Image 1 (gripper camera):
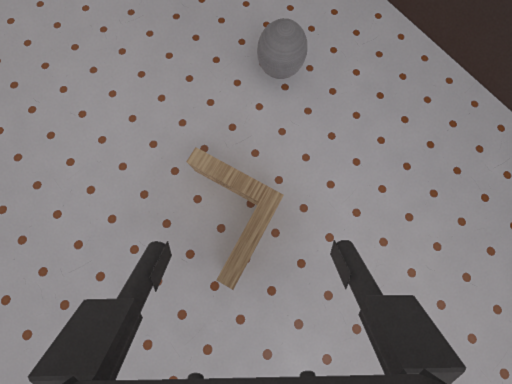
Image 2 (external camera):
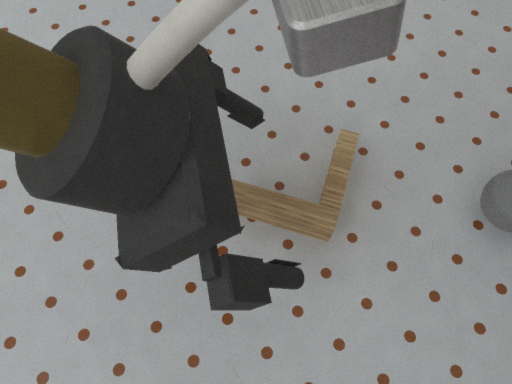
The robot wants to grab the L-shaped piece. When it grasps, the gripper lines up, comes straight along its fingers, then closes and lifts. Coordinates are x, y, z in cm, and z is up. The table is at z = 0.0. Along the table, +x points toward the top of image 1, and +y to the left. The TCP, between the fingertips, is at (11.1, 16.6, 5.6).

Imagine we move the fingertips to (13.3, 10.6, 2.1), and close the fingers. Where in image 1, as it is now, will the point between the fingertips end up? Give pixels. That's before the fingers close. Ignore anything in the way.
(322, 217)

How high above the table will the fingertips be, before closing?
2.1 cm

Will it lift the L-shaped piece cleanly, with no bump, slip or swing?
No

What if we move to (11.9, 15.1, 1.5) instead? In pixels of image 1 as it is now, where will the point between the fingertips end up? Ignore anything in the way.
(269, 233)

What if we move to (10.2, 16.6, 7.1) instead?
(251, 265)
